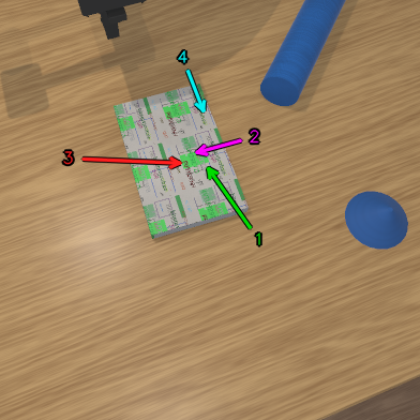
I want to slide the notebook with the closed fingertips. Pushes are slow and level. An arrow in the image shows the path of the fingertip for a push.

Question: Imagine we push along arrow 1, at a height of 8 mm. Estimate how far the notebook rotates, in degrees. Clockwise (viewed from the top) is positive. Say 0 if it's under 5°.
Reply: -11
